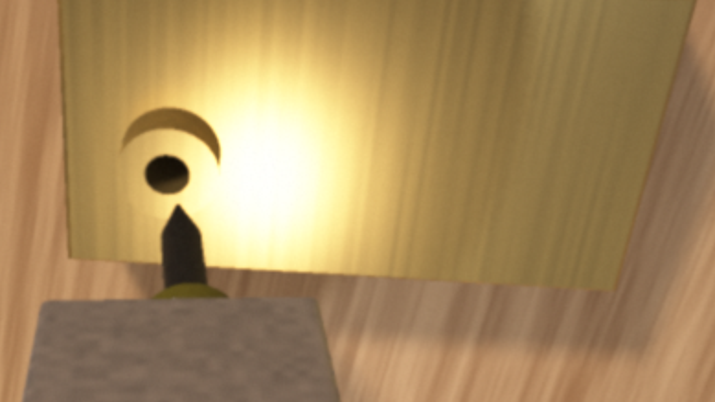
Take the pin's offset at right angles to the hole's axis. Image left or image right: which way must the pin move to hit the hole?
Image left

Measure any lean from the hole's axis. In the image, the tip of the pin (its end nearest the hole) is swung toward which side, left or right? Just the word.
left

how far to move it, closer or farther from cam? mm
closer, 3 mm

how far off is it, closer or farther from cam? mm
farther, 3 mm

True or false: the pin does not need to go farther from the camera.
True

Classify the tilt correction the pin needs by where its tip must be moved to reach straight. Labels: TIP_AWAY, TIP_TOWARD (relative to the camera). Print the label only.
TIP_TOWARD
